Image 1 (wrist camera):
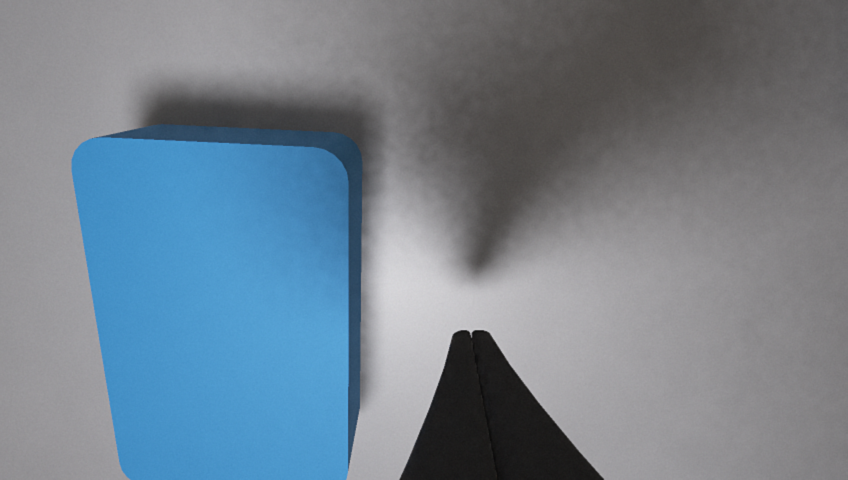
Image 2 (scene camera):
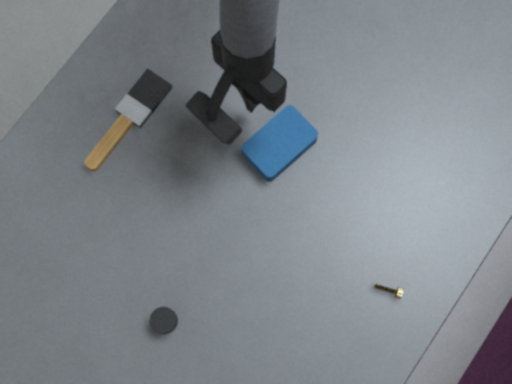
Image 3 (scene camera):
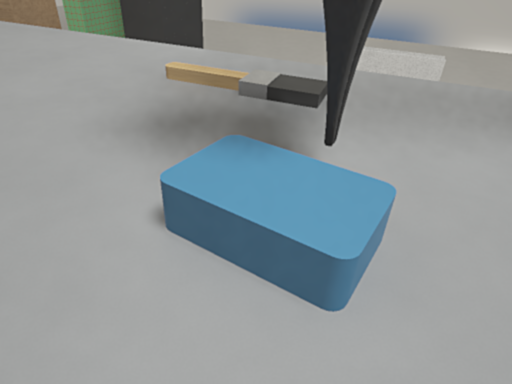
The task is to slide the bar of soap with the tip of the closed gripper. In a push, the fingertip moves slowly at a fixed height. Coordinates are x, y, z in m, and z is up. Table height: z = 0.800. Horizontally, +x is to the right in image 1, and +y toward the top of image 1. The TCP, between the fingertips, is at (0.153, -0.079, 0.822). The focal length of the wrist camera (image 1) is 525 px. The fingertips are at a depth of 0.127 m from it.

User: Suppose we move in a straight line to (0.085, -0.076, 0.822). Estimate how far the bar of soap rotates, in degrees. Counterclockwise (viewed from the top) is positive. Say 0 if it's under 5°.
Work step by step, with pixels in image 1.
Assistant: The push goes from (470, 337) to (189, 325).
In image 1, it goes mostly left.
The center of mass is at (242, 311). Projected to the push's height, it's at (230, 327).
The push's line passes through the center of mass.
Pushing left, through the center of mass, slides it with almost no turn.
Answer: 0

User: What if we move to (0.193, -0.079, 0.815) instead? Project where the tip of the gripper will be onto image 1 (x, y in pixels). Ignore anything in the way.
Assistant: (630, 323)

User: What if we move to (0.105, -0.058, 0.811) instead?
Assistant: (277, 239)
